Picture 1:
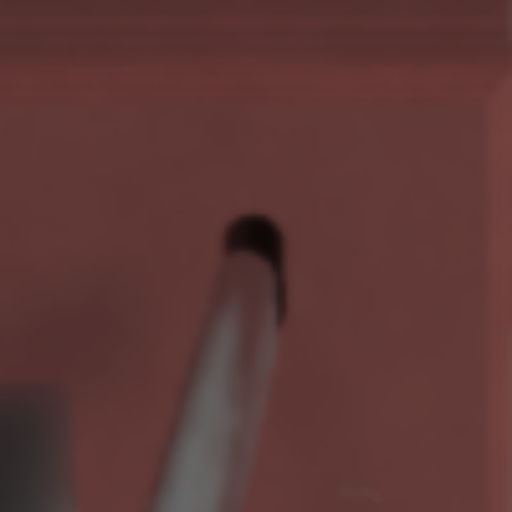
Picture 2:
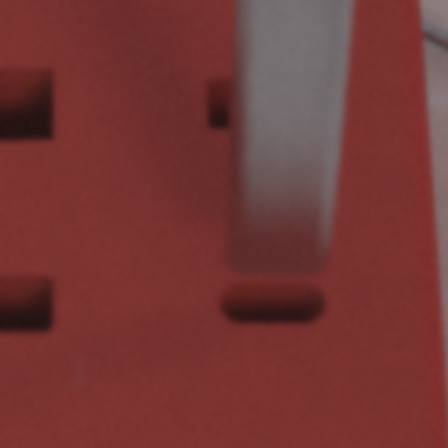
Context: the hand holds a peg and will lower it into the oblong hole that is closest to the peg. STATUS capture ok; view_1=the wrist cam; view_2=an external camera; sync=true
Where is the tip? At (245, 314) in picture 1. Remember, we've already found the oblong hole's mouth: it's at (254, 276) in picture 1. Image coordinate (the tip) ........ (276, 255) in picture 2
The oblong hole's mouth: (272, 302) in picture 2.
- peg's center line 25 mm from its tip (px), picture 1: (200, 491)
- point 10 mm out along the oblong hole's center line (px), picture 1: (239, 336)
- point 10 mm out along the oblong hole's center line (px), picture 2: (277, 230)
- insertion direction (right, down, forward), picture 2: [0.02, 0.59, 0.81]
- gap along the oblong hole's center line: 7 mm
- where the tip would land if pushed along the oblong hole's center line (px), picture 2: (273, 303)
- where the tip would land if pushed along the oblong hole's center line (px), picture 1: (255, 275)
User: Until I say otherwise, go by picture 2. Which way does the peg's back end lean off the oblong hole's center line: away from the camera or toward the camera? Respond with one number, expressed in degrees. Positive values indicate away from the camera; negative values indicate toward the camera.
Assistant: 0
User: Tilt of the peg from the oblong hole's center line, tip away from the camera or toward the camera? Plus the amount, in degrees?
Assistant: 0°
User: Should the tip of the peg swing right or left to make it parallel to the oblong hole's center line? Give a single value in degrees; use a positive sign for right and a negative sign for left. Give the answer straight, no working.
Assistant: 0
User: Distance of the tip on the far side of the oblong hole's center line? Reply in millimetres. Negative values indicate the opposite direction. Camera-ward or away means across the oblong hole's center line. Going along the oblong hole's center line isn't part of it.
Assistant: 0
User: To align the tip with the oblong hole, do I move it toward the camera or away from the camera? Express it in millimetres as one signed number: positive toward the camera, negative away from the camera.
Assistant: 0
